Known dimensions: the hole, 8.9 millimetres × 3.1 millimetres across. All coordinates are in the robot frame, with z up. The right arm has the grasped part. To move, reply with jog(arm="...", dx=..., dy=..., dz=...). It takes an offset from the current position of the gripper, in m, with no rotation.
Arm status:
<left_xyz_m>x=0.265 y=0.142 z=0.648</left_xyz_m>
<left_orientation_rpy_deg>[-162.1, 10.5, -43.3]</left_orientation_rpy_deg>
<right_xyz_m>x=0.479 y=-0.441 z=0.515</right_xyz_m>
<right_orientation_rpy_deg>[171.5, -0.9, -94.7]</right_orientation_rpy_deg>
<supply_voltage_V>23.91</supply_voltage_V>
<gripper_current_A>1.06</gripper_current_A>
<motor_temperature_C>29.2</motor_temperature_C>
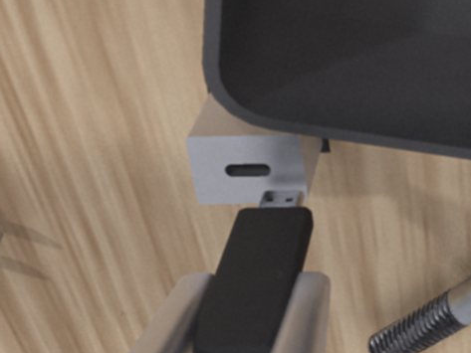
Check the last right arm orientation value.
[171.5, -0.9, -94.7]
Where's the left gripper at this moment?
x=0.265 y=0.142 z=0.648
